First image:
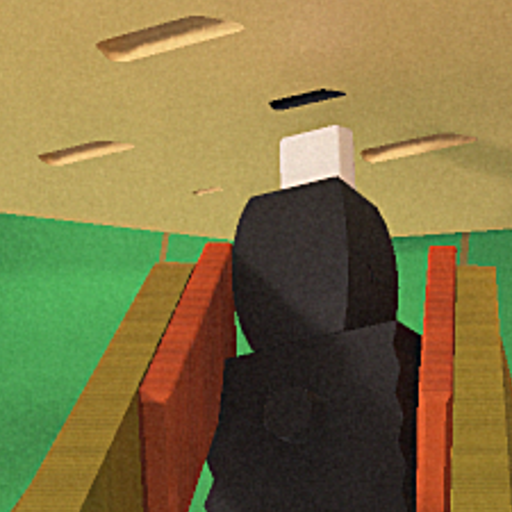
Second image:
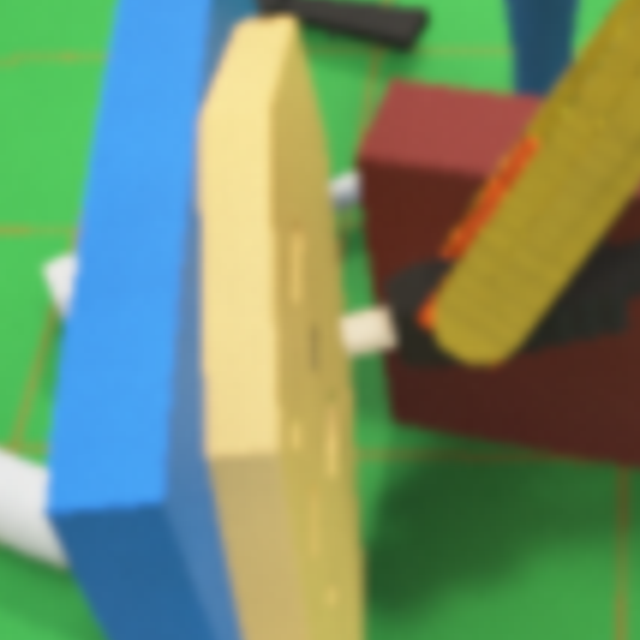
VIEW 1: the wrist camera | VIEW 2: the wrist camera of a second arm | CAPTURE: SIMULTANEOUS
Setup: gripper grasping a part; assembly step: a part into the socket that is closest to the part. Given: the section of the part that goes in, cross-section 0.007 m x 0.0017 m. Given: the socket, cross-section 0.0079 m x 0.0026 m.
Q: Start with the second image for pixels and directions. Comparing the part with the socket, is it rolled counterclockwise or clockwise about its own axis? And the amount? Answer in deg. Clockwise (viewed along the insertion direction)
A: clockwise, 10°

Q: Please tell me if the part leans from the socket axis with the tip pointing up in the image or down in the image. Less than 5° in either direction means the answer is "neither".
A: down

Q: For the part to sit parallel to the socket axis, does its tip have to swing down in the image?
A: no

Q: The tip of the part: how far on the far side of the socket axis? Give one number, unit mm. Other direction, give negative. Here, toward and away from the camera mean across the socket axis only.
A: 0

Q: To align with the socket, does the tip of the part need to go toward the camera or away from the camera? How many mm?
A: 0 mm
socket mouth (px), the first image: [304, 99]
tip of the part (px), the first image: [312, 135]
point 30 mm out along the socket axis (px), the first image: [297, 444]
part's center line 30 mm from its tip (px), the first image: [324, 483]
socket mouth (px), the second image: [315, 349]
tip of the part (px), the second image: [344, 335]
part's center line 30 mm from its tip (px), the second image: [568, 283]
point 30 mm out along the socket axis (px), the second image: [545, 332]
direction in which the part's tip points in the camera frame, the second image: [-0.97, 0.23, -0.04]
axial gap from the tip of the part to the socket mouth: 4 mm
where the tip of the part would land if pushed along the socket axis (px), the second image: [315, 337]
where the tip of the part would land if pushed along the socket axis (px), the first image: [313, 94]

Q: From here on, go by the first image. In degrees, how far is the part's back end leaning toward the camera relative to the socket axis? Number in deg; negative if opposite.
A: +8

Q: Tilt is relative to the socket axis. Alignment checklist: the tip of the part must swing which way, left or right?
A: right

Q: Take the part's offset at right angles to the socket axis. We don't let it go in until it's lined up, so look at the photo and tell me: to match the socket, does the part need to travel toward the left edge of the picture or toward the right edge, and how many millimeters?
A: Toward the left edge, 1 mm

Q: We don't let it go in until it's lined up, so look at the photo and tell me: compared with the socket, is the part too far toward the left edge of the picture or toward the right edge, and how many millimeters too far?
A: Toward the right edge, 1 mm
